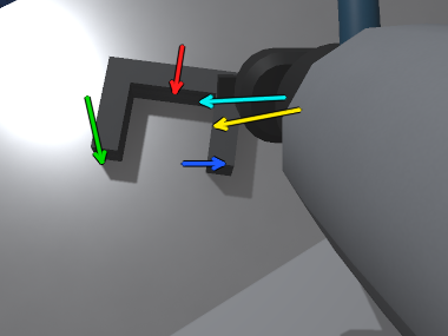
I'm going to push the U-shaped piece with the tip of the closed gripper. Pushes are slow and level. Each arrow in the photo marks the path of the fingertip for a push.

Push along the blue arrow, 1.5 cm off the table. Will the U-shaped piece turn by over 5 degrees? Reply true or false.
true
